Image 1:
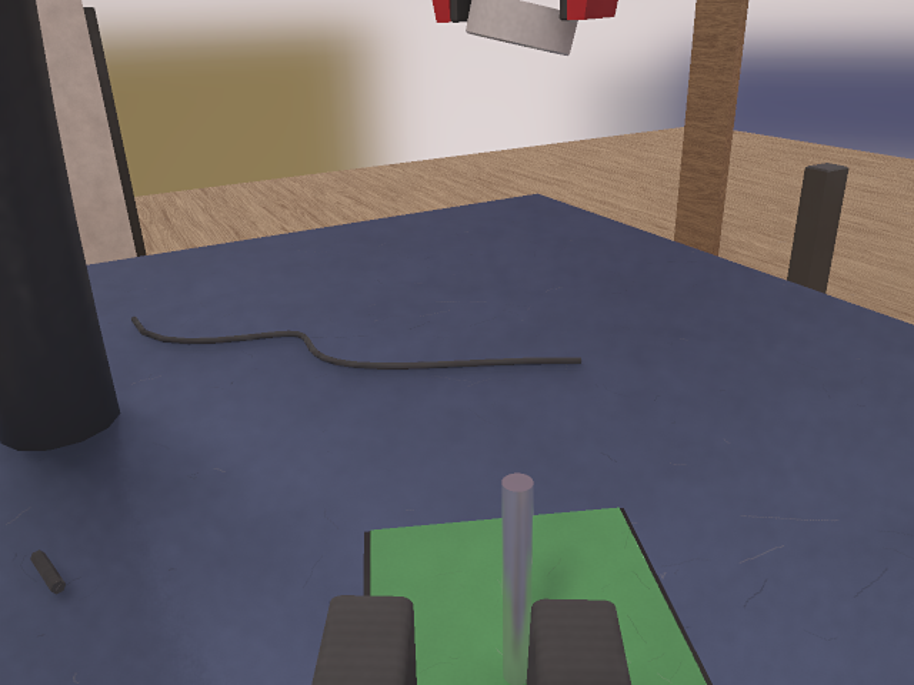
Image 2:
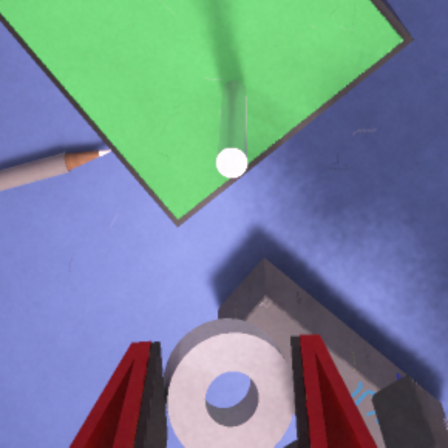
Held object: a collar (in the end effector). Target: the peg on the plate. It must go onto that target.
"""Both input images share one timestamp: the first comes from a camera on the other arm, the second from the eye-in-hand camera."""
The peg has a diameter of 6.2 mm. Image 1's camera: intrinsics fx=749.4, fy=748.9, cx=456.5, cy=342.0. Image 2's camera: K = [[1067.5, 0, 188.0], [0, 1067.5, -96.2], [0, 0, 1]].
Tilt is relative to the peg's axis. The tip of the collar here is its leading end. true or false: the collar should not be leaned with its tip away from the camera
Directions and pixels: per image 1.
false

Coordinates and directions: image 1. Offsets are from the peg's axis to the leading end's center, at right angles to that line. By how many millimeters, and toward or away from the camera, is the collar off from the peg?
1 mm toward the camera.

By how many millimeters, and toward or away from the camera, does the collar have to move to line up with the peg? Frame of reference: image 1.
1 mm away from the camera.

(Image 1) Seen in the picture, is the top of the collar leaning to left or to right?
right

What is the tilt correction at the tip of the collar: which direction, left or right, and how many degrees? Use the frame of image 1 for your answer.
Right, 13.4°
